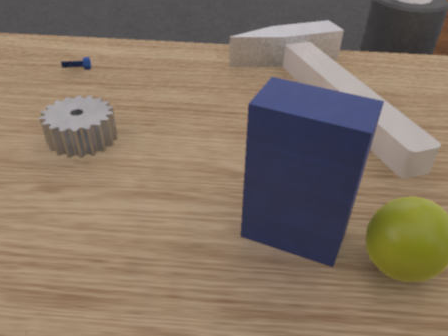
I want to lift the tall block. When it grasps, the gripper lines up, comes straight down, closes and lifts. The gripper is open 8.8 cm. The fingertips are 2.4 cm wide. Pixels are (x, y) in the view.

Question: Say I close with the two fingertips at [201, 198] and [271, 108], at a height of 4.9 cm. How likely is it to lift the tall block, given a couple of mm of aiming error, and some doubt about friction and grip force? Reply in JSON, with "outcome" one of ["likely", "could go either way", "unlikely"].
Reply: {"outcome": "likely"}
